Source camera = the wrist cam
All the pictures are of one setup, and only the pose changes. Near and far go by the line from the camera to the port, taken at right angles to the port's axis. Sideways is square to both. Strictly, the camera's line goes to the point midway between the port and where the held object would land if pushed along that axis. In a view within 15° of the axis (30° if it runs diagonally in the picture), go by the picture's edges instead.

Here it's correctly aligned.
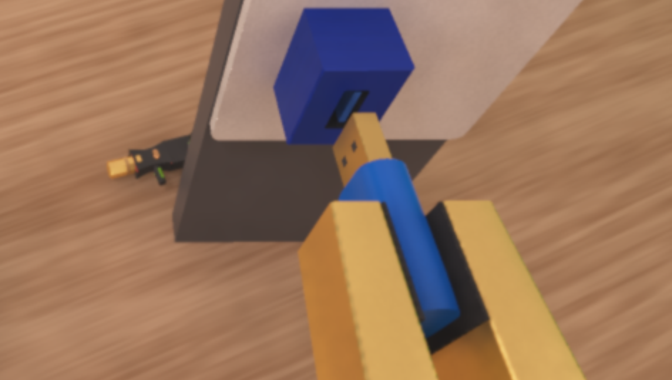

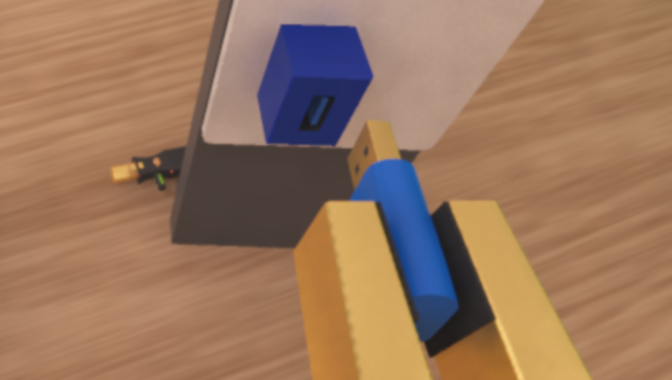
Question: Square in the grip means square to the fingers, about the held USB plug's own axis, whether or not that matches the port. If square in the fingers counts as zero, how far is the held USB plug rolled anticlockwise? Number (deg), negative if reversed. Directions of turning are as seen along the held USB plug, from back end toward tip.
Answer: -0.5

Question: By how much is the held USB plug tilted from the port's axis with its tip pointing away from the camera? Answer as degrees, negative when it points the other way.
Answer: 6.8

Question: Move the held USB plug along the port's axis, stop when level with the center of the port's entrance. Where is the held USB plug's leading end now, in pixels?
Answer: (349, 82)

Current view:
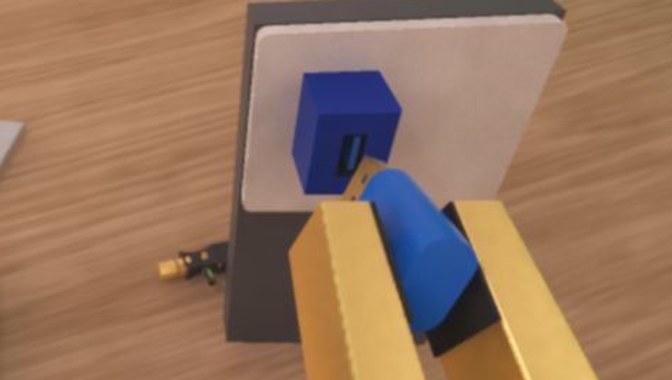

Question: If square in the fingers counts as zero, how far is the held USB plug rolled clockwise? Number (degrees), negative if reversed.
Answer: 18.6

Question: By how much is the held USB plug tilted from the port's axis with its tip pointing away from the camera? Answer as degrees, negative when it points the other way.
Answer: 18.2

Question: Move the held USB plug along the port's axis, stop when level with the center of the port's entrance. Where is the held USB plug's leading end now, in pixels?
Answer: (346, 147)

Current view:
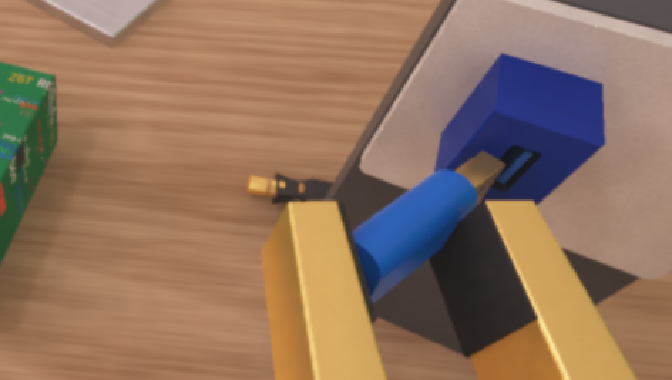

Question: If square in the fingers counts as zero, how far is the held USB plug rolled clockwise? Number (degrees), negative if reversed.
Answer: -0.7

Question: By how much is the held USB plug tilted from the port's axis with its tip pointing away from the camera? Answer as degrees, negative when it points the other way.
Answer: 15.2

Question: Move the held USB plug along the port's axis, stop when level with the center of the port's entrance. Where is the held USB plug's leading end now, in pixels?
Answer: (481, 167)

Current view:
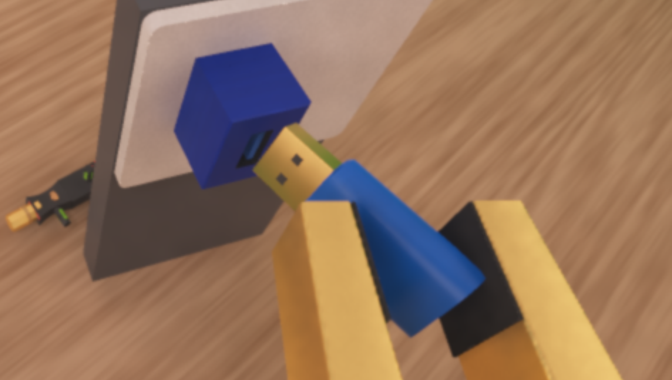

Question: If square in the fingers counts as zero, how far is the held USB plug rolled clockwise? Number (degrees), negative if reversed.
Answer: 25.2

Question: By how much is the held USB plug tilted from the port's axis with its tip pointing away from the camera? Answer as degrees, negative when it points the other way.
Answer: -10.0

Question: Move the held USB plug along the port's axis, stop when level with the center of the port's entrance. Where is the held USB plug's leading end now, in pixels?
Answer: (264, 131)

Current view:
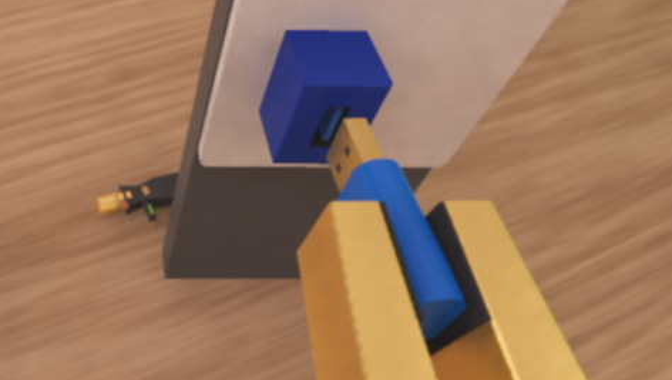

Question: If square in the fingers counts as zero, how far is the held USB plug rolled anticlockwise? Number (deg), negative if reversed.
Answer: 0.0

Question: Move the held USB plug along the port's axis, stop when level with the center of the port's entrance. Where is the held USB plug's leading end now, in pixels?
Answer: (338, 121)

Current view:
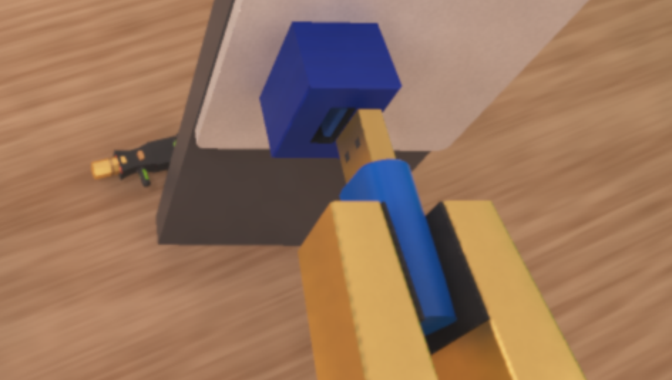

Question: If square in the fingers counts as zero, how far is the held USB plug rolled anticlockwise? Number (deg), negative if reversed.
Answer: 0.0

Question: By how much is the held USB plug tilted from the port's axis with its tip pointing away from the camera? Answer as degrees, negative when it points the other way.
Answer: -2.9

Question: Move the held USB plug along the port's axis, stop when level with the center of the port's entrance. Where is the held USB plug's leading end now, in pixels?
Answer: (355, 118)

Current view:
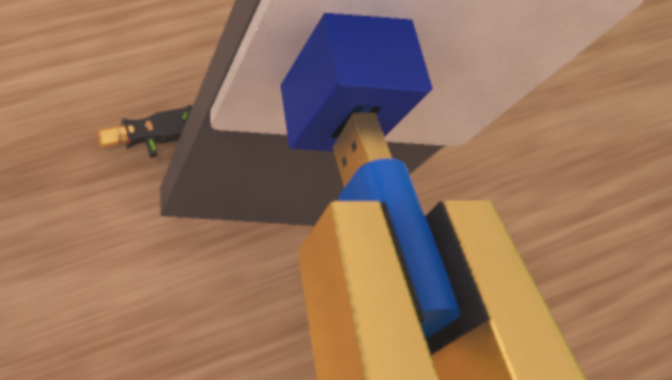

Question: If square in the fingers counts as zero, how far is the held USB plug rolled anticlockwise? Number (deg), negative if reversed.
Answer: 0.0

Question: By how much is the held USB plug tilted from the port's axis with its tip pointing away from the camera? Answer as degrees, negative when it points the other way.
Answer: 4.2

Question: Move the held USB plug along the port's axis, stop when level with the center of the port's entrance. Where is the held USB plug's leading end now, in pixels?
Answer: (352, 126)
